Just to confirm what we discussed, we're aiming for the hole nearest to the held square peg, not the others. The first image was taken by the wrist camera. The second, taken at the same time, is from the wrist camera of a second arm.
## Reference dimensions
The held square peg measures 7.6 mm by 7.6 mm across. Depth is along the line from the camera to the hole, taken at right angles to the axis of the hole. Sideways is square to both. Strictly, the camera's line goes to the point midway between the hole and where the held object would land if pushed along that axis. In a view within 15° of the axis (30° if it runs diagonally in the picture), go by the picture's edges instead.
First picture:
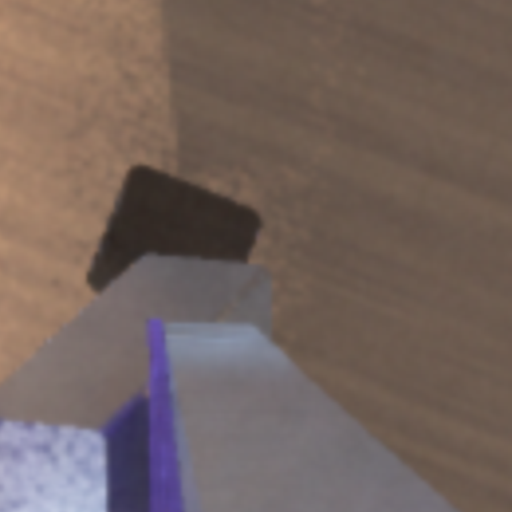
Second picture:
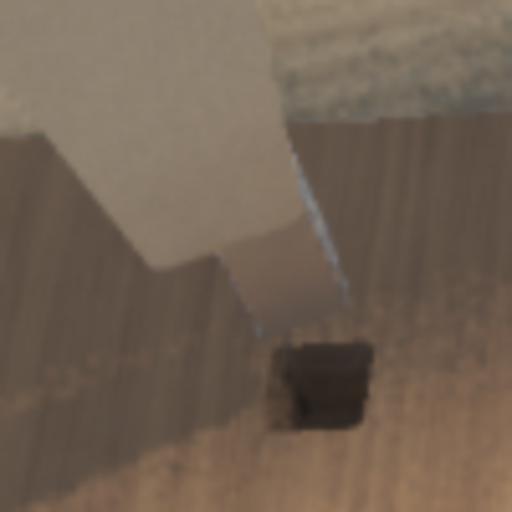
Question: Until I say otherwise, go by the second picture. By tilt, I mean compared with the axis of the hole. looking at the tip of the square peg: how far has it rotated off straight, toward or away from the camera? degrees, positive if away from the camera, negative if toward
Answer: +11°
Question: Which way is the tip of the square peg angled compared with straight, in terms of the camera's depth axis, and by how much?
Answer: Away from the camera, 11°
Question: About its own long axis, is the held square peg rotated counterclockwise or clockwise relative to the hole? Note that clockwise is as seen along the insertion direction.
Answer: Counterclockwise
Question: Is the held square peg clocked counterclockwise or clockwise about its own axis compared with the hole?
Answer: Counterclockwise
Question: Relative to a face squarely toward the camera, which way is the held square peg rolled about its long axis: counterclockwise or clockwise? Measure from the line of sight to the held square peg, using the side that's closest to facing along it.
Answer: Clockwise
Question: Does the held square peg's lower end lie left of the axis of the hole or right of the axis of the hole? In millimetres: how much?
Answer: 1.6 mm right
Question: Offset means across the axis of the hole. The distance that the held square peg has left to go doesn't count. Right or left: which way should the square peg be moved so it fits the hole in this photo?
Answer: left
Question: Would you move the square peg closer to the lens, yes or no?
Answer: Yes
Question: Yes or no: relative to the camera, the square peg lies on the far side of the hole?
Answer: Yes
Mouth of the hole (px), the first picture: (173, 250)
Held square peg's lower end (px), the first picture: (205, 326)
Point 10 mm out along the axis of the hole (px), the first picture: (150, 302)
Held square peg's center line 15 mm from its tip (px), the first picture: (115, 414)
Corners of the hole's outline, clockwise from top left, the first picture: (132, 158), (266, 213), (215, 342), (81, 287)
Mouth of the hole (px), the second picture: (317, 386)
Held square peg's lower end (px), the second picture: (293, 283)
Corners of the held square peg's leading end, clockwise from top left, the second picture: (232, 259), (326, 226), (353, 308), (259, 341)
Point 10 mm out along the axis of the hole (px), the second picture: (285, 317)
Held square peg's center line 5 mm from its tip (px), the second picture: (280, 257)
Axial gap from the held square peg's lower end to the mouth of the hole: 9.9 mm
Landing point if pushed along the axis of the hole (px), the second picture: (324, 352)
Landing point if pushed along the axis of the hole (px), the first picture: (225, 274)
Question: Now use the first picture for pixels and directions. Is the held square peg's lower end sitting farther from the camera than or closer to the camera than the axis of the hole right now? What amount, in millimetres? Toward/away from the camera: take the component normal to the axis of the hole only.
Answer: 0.1 mm farther
